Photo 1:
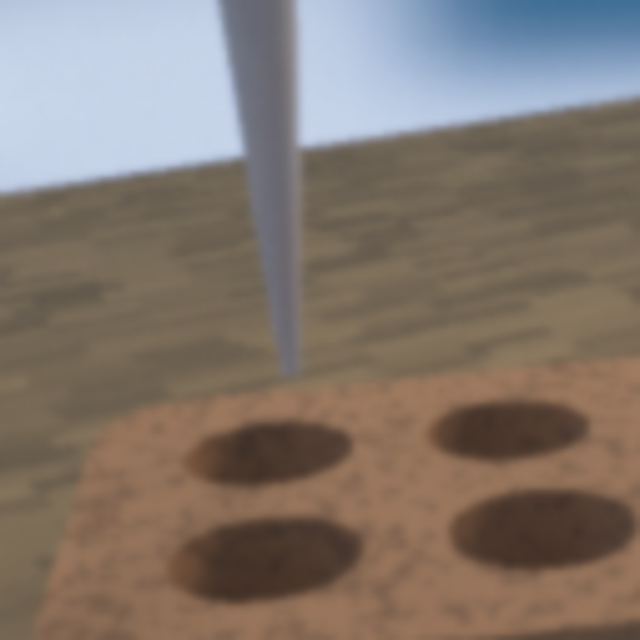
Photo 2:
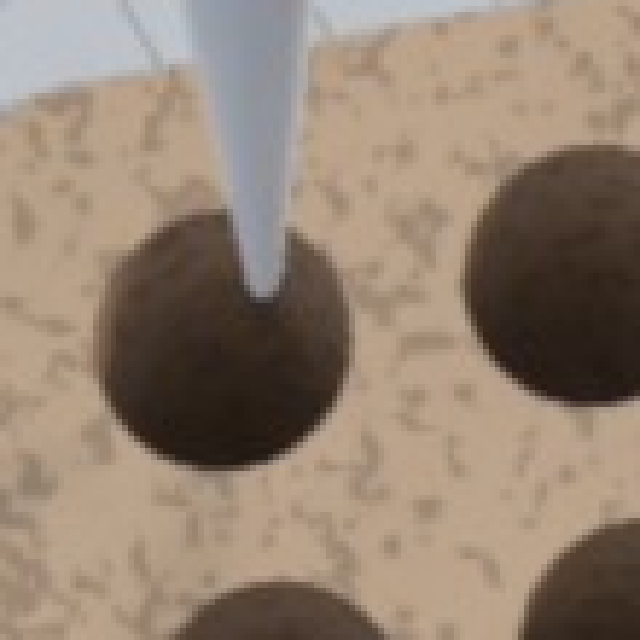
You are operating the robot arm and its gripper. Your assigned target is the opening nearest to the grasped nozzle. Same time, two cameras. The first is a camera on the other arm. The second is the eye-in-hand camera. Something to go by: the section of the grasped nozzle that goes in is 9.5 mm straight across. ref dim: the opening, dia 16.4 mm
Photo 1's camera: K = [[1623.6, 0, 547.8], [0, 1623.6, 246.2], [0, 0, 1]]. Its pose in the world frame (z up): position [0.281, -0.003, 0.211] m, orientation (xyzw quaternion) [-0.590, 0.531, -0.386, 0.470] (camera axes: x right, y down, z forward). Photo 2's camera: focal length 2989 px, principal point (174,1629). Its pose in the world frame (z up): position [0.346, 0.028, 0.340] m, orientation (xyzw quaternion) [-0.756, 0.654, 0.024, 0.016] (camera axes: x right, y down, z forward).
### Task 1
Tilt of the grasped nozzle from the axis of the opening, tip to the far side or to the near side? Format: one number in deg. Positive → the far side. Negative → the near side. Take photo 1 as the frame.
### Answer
0.3
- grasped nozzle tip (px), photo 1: (290,372)
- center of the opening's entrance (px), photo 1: (268,452)
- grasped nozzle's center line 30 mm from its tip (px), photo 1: (263,61)
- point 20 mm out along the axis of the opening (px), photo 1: (249,253)
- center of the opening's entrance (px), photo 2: (222,341)
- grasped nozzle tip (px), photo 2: (263,281)
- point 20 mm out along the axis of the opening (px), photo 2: (207,190)
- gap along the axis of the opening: 0.80 cm
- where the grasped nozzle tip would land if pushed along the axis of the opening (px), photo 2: (267,337)
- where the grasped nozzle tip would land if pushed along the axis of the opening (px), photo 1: (298,450)
